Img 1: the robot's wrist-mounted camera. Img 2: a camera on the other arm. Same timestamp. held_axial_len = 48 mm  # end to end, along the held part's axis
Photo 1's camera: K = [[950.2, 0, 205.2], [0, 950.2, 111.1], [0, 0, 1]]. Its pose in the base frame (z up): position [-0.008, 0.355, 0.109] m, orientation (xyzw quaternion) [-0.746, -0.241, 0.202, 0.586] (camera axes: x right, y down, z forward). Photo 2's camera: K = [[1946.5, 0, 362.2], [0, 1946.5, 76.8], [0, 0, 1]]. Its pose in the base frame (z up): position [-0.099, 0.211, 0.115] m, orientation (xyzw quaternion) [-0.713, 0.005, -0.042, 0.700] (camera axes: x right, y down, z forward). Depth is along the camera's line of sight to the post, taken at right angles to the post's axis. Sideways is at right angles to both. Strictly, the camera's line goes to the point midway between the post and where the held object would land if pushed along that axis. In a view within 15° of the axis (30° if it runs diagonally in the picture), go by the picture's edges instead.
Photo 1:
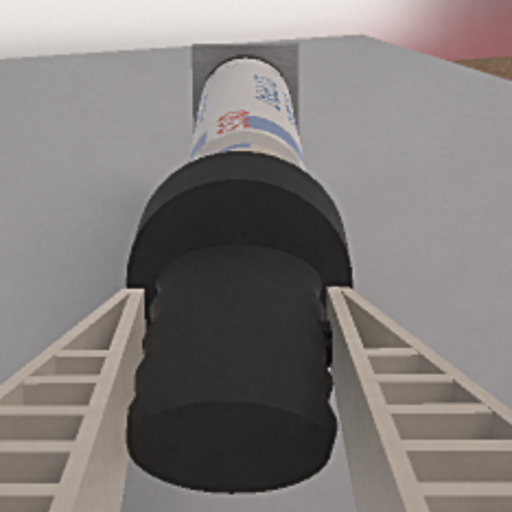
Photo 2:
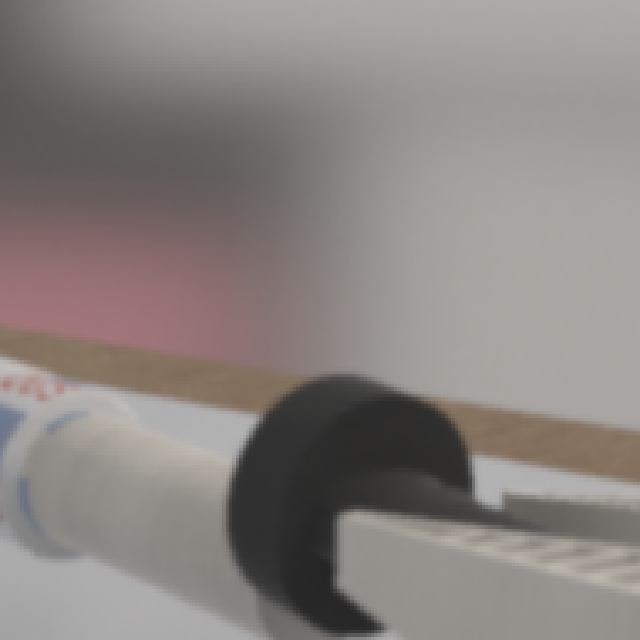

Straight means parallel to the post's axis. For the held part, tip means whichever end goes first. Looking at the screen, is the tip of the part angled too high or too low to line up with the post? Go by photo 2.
Too high

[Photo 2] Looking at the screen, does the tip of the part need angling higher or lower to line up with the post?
Lower

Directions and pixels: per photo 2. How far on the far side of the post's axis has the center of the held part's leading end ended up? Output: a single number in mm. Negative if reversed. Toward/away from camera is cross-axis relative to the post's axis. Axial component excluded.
-5.3

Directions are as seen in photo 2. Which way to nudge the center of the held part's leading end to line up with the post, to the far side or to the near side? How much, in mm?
Far side, 5.3 mm

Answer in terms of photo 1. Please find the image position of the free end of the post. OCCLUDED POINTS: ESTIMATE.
[247, 317]

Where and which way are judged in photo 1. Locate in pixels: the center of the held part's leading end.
[241, 248]

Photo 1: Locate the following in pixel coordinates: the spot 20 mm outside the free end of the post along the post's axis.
[247, 382]

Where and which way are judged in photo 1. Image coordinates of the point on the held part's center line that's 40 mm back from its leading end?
[231, 404]

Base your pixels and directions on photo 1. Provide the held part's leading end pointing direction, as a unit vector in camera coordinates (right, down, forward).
[0.06, -0.30, 0.95]

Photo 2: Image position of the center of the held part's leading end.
[325, 490]

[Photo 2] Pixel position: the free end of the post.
[319, 576]

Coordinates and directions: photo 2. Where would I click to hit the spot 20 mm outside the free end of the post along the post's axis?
[415, 616]

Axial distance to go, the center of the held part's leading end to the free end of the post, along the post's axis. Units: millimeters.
1.3 mm

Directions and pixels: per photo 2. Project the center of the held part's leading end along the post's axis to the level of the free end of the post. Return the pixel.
[319, 488]

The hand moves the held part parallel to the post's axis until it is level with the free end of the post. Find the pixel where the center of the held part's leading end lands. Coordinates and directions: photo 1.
[241, 245]

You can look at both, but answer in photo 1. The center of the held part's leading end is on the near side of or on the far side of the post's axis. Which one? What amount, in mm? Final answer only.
Near side, 11.8 mm

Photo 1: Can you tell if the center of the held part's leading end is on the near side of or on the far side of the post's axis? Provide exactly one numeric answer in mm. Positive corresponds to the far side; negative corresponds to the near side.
-11.8
